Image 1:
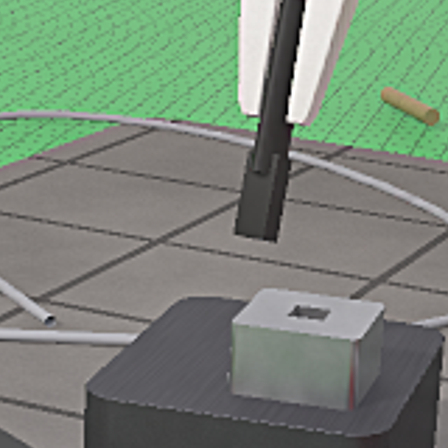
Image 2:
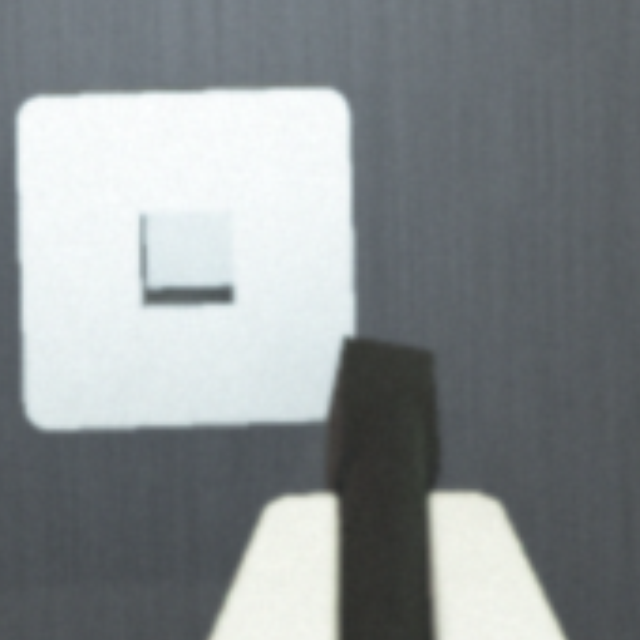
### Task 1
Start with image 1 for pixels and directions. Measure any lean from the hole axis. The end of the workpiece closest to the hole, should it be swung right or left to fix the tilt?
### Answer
It should be swung right.

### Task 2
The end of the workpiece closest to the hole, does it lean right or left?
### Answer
It leans left.

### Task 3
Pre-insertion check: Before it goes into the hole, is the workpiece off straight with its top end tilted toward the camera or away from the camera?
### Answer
Its top end is tilted 17° away from the camera.

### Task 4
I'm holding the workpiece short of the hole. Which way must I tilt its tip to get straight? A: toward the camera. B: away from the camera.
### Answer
B

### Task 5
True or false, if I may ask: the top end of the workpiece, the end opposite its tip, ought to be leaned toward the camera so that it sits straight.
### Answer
True

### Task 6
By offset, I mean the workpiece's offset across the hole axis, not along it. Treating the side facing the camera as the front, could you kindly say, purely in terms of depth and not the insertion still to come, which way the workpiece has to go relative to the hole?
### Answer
Toward the front

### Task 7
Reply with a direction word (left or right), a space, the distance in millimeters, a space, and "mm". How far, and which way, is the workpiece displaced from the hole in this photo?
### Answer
left 8.7 mm

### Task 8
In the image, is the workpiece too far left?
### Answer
Yes
